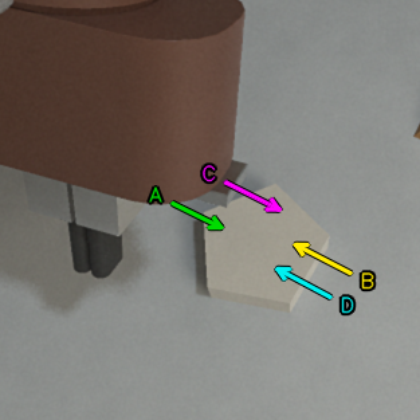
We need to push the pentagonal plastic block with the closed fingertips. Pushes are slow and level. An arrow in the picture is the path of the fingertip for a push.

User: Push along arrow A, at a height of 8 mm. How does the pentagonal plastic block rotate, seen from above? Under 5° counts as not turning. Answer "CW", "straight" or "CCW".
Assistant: straight

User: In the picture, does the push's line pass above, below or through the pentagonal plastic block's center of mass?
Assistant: Through it

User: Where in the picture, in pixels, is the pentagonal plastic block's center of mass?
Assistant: [262, 248]

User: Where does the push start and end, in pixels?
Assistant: From [172, 203] to [221, 227]
